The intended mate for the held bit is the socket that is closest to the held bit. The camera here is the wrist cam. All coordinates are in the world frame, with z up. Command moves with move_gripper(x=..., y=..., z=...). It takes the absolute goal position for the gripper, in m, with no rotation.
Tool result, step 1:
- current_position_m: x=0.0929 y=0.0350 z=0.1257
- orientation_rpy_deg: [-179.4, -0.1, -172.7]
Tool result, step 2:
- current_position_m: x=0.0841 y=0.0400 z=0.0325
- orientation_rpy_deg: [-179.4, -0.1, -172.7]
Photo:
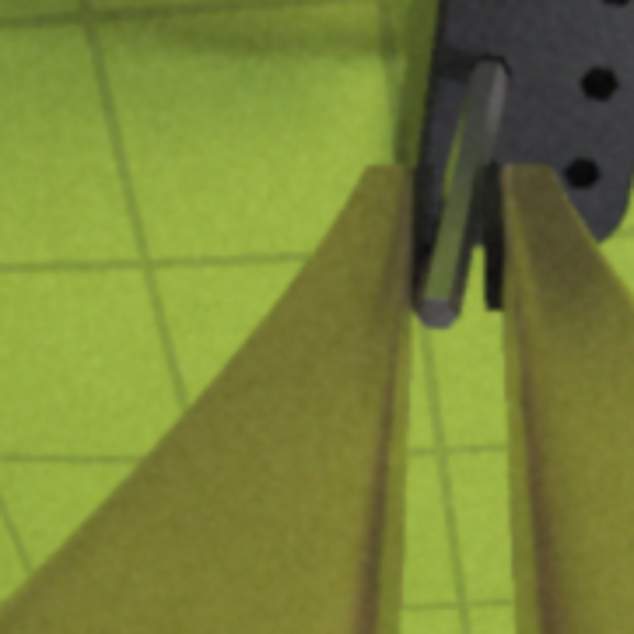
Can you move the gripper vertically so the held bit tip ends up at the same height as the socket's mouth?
move_gripper(x=0.0841, y=0.0400, z=0.0320)
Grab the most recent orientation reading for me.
[-179.4, -0.1, -172.7]
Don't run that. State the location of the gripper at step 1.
x=0.0929 y=0.0350 z=0.1257
